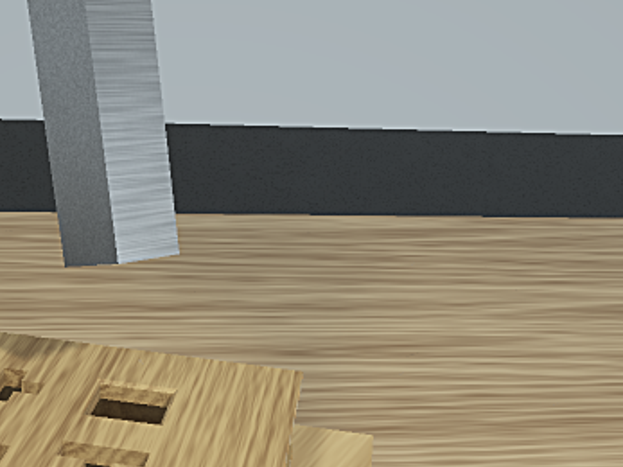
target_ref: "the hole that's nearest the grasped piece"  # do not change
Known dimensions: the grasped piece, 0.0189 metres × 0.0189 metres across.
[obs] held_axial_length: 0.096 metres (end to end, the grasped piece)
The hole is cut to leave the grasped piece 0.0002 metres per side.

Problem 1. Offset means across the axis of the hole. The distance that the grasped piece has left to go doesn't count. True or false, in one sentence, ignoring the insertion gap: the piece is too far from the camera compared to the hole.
False, it is not too far from the camera.
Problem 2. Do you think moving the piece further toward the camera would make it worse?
Yes
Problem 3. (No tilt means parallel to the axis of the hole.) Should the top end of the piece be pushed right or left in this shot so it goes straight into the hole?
Right.
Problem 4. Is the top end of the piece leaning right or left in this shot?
Left.
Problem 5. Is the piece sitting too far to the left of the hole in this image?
Yes
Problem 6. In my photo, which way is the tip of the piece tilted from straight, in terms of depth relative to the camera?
Toward the camera
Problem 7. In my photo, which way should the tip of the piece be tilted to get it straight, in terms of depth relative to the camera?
Away from the camera
